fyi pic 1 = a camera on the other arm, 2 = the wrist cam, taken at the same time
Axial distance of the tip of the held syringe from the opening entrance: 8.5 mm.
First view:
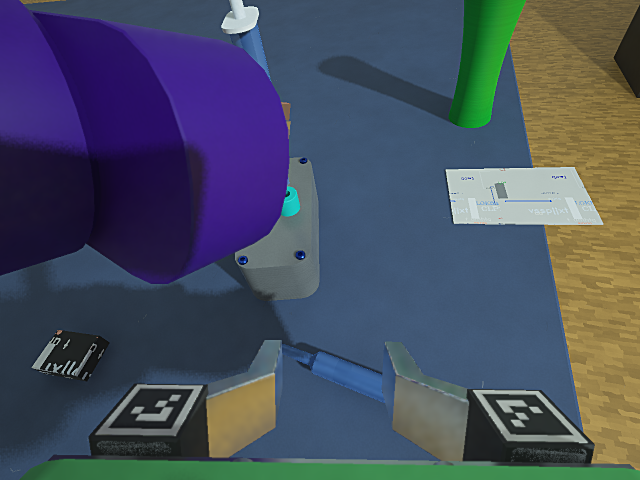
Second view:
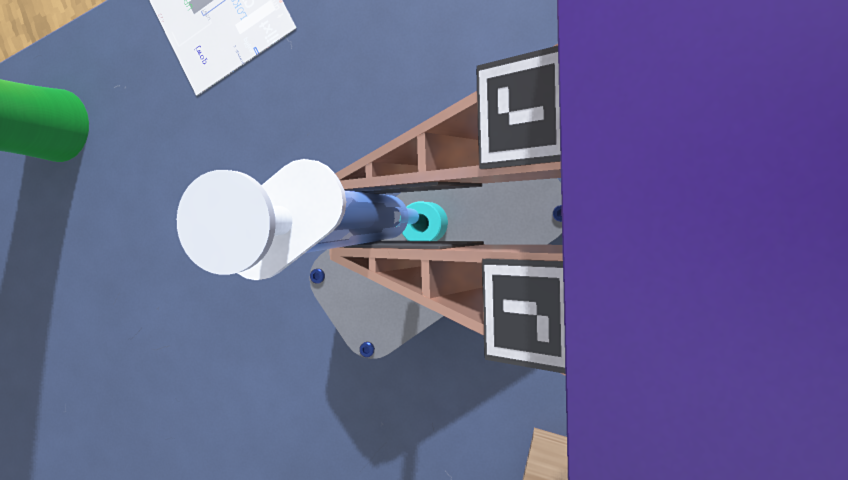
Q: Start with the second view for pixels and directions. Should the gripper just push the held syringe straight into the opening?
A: No. Move the held syringe 2.2 mm down in the image. Then guide it straight in.
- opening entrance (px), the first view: (284, 193)
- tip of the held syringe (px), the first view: (285, 183)
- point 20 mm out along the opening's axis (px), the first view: (277, 165)
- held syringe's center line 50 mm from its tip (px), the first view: (261, 96)
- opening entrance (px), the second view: (419, 223)
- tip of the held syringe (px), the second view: (411, 216)
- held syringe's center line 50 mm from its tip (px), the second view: (351, 218)
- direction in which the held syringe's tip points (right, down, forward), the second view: [0.23, -0.04, 0.97]
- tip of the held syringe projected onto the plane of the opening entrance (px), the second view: (418, 216)
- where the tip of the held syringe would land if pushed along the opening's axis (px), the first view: (288, 194)
